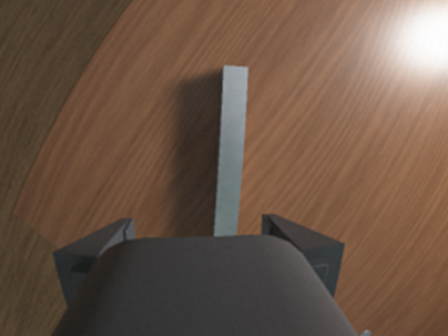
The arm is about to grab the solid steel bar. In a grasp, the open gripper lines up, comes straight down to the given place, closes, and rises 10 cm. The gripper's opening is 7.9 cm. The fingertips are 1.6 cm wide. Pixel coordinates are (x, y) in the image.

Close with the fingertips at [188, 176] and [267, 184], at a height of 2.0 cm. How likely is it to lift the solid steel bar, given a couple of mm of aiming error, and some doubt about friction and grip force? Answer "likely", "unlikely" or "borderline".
borderline
